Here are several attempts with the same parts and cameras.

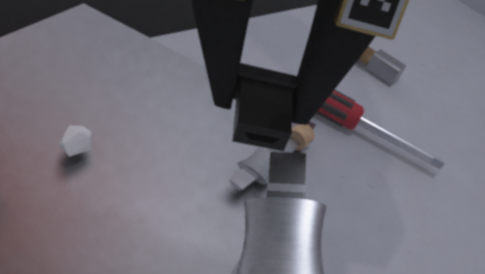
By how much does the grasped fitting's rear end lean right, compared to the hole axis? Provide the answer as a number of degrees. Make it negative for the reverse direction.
-2.4

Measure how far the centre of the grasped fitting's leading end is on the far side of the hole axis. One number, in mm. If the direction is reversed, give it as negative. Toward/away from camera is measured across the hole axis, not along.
-0.9

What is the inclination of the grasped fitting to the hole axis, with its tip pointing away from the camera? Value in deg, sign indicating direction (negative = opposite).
+1.7

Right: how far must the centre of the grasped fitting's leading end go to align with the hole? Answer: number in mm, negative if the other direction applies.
-8.0

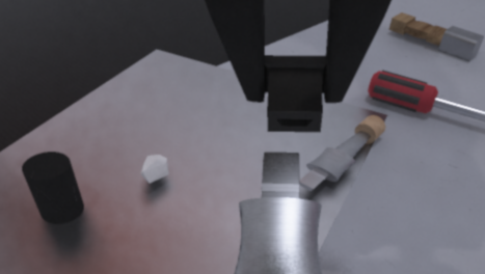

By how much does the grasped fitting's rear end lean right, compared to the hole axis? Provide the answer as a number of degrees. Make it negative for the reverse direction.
0.0

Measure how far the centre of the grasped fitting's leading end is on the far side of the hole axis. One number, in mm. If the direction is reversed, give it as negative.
+1.6

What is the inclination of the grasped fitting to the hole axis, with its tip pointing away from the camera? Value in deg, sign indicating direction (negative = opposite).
0.0

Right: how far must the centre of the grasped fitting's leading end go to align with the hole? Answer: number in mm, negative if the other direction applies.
+3.7

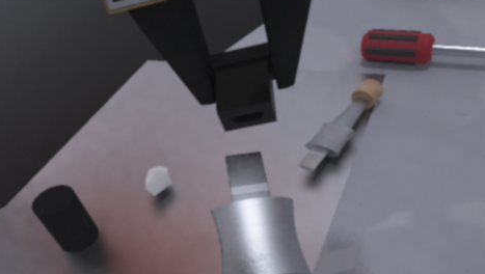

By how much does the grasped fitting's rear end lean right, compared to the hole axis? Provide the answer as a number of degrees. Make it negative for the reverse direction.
+5.8

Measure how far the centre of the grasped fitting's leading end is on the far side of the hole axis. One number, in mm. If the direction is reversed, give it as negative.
+3.1

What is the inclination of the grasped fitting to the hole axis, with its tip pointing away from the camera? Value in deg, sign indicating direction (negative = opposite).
+1.8

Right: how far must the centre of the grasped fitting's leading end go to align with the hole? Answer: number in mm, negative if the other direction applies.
+2.0

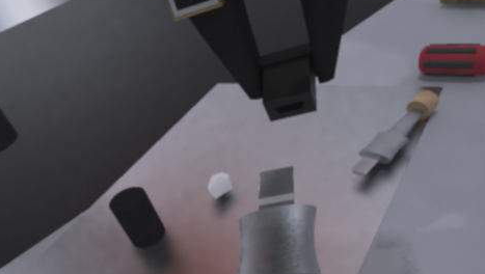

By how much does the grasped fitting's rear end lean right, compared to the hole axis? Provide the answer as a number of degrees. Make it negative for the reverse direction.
+0.7

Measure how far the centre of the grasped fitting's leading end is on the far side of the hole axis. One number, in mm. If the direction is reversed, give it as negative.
+2.5

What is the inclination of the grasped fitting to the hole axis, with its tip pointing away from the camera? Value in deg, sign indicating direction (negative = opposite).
+7.2

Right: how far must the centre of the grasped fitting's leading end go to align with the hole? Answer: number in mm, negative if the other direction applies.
+3.8
